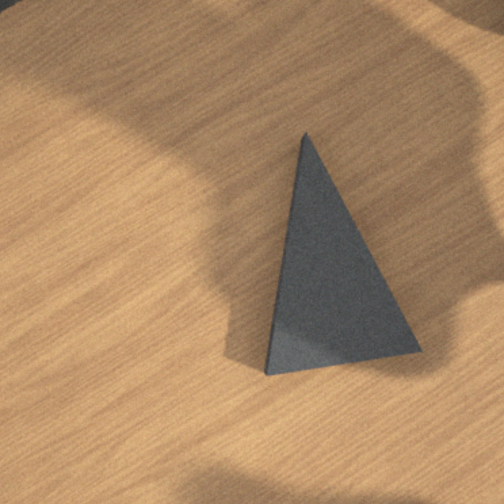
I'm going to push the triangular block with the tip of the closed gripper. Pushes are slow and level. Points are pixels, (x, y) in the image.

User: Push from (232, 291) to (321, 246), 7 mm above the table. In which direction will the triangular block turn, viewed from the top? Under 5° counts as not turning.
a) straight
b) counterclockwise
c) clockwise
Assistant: c
